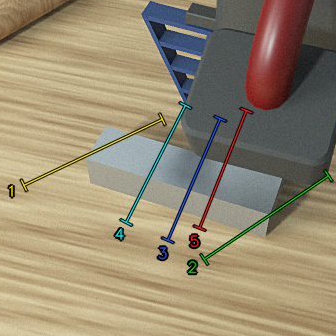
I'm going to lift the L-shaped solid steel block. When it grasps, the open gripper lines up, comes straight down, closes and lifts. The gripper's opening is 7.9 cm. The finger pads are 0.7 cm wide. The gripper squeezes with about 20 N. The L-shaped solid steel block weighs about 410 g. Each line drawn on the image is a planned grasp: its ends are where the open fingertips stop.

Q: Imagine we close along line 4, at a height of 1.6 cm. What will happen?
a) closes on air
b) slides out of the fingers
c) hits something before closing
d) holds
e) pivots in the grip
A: d
